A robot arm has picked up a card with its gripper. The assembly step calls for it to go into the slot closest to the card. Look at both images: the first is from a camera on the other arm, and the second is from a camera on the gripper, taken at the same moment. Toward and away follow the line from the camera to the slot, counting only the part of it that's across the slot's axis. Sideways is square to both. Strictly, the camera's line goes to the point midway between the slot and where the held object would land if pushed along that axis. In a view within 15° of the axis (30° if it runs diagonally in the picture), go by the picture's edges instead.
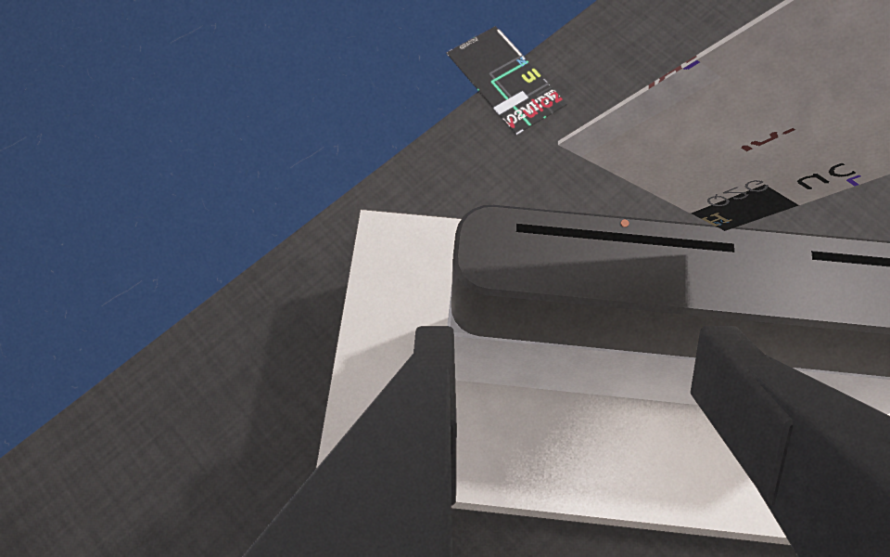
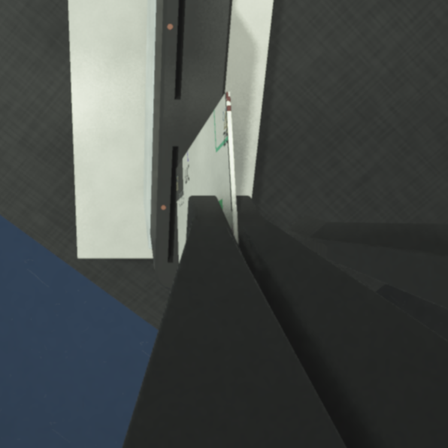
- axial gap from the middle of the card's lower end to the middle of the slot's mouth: 24 mm
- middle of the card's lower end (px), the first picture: [648, 190]
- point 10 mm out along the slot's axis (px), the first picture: [636, 219]
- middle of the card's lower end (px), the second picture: [179, 237]
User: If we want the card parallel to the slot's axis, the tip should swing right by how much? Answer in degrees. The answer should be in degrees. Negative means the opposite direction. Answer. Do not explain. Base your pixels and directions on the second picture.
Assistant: 8
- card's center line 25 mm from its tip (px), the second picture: [189, 233]
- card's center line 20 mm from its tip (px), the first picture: [731, 153]
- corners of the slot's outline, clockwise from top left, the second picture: [172, 146], [178, 146], [173, 262], [167, 262]
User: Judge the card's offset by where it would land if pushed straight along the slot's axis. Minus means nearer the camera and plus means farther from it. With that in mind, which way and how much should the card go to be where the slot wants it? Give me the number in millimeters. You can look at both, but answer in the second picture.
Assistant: -1 mm
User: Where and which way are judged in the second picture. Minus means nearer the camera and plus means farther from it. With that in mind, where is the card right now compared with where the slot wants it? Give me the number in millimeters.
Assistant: +1 mm
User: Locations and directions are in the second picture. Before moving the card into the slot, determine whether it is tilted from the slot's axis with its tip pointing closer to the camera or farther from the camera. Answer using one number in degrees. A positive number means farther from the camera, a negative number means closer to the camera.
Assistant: 32
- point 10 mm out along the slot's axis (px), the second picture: [175, 218]
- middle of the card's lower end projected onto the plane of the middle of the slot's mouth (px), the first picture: [620, 237]
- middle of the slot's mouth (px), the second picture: [172, 207]
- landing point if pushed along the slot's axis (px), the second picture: [172, 209]
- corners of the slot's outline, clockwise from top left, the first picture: [516, 223], [734, 243], [734, 252], [516, 232]
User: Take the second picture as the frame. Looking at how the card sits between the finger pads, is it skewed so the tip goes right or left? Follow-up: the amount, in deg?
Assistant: 1° left
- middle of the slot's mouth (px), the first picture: [624, 237]
